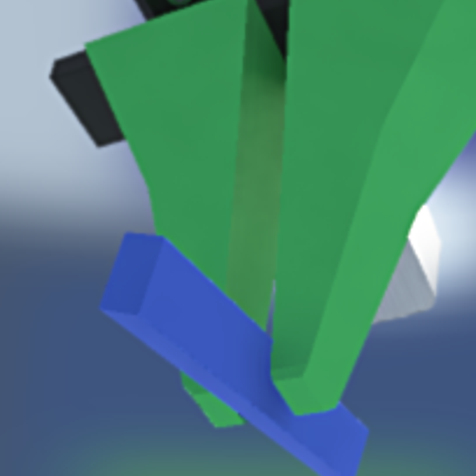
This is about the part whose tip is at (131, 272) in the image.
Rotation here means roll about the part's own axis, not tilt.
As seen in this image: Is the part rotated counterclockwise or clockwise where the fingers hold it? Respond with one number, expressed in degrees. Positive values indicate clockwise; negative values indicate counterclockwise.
19.1
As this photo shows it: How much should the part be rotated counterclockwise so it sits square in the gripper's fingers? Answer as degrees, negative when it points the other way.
19.1
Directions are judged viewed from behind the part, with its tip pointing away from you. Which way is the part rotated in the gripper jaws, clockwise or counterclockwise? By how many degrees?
counterclockwise, 19.1°
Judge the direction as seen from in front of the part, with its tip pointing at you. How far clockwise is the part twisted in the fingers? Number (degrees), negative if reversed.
19.1
